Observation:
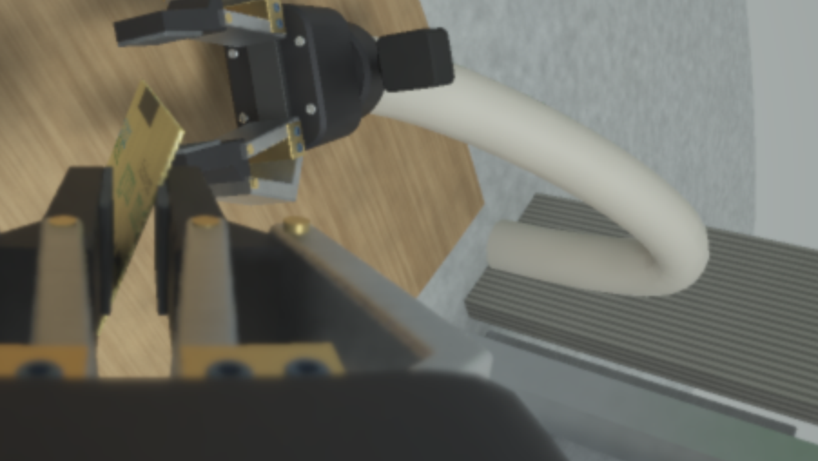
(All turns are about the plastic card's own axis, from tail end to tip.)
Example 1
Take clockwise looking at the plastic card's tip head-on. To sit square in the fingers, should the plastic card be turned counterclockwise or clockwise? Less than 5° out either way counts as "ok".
clockwise
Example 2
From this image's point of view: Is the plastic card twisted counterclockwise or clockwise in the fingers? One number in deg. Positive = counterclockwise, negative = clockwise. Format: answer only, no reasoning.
-22
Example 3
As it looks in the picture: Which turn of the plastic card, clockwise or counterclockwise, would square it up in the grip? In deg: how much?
counterclockwise, 22°
